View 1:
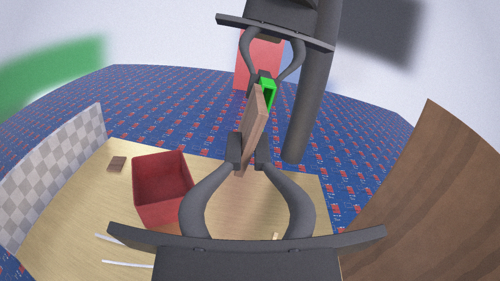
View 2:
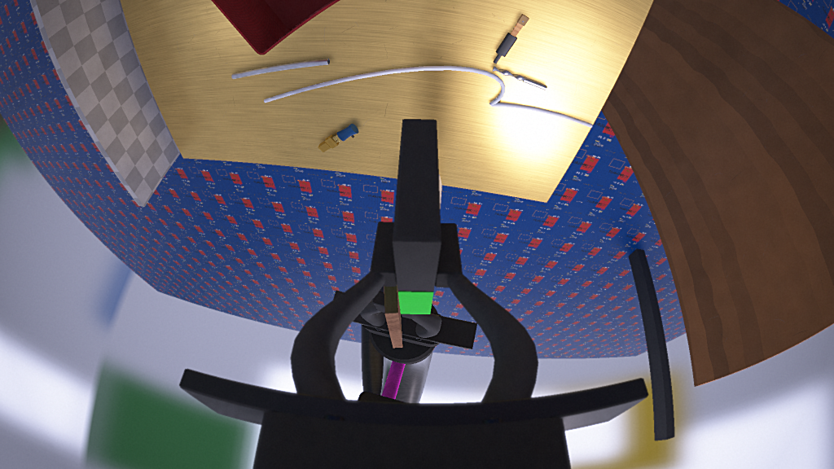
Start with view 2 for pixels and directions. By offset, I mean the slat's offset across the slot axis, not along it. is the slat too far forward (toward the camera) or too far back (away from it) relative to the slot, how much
too far forward, 1.8 mm

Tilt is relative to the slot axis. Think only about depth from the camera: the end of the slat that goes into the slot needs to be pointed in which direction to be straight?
Toward the camera

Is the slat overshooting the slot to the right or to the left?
left
